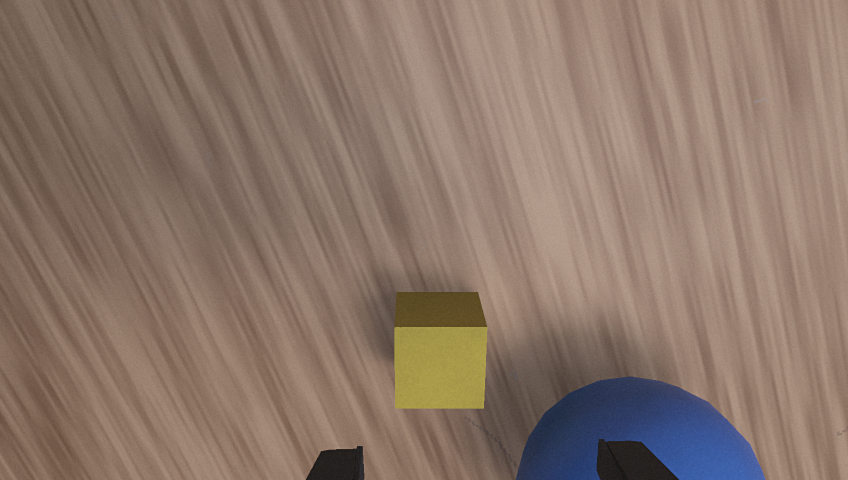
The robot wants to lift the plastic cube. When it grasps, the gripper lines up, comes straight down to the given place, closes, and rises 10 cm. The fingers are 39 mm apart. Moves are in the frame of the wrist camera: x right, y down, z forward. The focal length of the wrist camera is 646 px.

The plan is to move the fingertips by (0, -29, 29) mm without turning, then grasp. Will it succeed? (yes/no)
no

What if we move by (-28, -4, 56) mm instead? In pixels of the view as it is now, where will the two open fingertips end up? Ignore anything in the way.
(271, 371) and (425, 366)

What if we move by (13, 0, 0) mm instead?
(440, 461) and (673, 454)

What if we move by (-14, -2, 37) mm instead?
(315, 393) and (488, 389)

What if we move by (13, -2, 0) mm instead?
(439, 448) and (672, 441)

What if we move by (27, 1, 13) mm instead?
(512, 443) and (719, 437)
